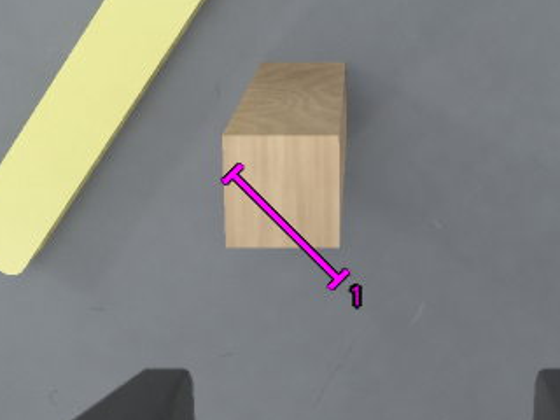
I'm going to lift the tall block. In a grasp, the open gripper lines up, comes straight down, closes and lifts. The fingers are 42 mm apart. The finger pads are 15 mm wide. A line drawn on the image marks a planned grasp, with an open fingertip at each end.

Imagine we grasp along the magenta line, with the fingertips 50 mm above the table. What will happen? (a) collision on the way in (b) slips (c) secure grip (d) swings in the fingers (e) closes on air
a
